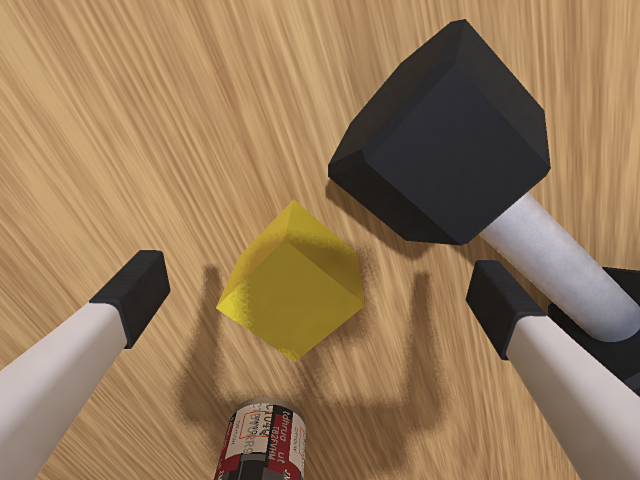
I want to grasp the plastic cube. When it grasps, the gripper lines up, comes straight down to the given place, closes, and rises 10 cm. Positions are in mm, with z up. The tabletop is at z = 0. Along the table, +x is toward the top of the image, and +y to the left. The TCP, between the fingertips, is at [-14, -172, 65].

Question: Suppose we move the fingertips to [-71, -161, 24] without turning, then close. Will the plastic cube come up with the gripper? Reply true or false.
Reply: false
